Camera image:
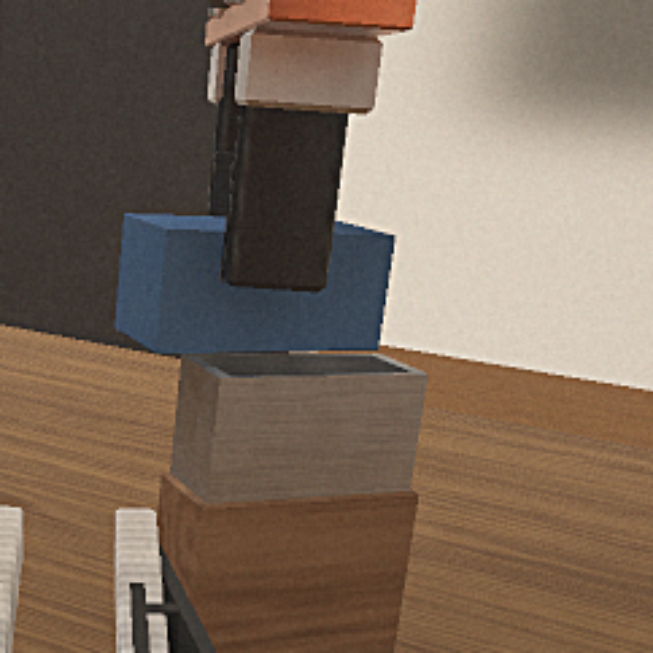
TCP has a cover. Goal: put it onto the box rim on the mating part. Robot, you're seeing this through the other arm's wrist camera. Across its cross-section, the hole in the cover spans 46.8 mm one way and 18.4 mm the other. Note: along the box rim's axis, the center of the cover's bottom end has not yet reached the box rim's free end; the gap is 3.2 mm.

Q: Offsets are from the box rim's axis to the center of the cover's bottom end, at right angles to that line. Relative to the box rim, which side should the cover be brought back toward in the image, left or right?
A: Right
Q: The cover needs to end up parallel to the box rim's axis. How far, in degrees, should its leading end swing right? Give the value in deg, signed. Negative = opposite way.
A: 0
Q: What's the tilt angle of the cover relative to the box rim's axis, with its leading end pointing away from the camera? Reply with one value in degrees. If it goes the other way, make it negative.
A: +1
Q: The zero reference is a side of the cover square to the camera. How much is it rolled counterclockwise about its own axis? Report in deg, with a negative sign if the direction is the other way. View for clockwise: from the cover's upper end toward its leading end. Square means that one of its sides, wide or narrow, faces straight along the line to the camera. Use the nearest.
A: +29
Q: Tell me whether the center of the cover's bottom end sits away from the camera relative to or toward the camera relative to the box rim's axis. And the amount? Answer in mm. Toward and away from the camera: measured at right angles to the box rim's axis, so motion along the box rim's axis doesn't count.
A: Can't tell exactly from this view: probably between 0.0 mm and 11.0 mm away. I'd look again from closer, or from another side.
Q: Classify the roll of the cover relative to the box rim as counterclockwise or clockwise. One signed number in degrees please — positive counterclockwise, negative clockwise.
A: +1
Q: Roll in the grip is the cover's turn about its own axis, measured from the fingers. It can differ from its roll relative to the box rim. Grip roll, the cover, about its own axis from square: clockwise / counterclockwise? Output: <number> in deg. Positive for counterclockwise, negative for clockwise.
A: +21
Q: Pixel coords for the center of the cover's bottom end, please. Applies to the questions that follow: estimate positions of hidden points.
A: (246, 339)
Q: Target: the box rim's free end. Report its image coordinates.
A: (304, 364)
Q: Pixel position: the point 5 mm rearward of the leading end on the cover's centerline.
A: (249, 315)
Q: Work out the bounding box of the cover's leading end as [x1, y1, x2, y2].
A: [114, 327, 378, 354]
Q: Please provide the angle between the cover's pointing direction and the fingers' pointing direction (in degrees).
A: 1°
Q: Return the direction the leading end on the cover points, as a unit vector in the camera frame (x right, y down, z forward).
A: [-0.08, 0.96, 0.28]
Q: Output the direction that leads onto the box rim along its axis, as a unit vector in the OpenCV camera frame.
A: [-0.07, 0.96, 0.27]
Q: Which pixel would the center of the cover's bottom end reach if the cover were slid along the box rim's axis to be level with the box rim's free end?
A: (244, 355)
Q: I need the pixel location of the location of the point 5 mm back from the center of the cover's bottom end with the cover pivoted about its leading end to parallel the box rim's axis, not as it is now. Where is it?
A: (248, 315)
